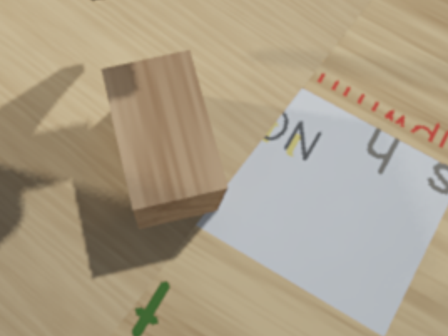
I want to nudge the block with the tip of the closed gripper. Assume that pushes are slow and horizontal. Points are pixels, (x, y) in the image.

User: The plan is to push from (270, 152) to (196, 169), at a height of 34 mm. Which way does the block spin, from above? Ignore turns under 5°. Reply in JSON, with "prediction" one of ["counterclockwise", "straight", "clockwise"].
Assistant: {"prediction": "clockwise"}
